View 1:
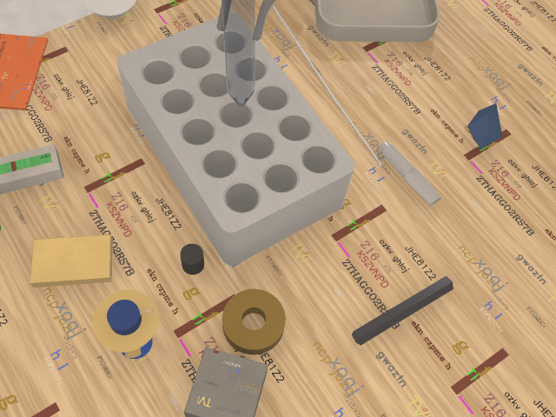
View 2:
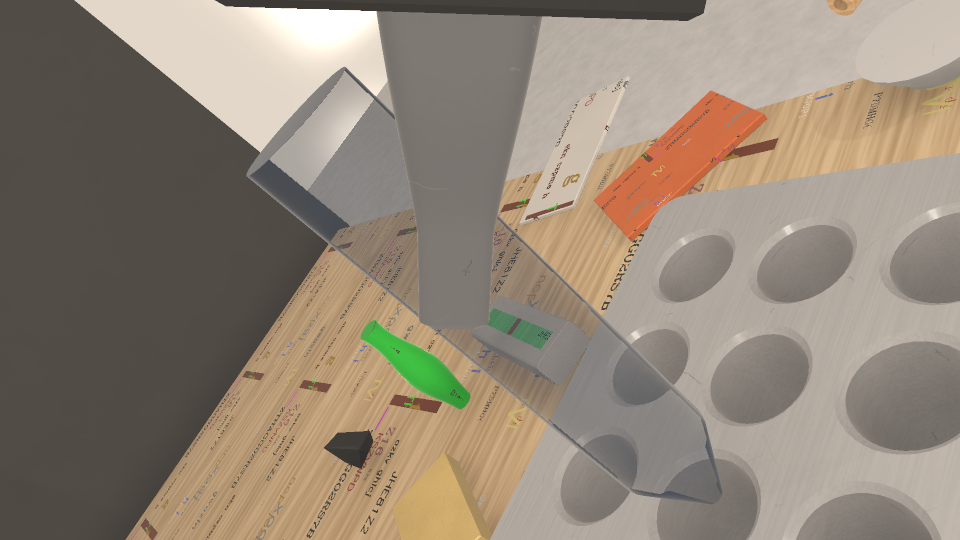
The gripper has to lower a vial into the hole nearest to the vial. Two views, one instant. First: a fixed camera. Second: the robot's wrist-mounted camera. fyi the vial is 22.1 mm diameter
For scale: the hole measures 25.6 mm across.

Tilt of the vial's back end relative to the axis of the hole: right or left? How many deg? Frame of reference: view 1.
left, 1 degree

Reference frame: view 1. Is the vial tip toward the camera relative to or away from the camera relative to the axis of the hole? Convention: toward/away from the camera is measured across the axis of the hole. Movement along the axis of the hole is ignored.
away

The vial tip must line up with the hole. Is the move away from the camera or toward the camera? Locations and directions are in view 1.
toward

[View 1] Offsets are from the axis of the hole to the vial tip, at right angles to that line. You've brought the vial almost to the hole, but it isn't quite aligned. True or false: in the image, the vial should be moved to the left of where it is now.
True

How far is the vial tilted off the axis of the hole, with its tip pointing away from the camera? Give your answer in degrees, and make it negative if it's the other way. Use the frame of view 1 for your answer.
-1

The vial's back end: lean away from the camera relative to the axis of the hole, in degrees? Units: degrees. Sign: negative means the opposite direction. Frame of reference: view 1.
1
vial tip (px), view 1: (241,104)
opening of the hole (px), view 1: (235,113)
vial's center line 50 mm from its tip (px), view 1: (240,61)
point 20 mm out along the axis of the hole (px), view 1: (236,97)
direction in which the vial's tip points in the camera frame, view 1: [-0.03, 0.49, 0.87]
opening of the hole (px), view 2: (700,506)
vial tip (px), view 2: (711,492)
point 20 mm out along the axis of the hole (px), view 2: (649,464)
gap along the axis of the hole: 6.1 mm
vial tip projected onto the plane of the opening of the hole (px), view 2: (725,505)
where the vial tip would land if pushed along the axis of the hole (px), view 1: (241,108)
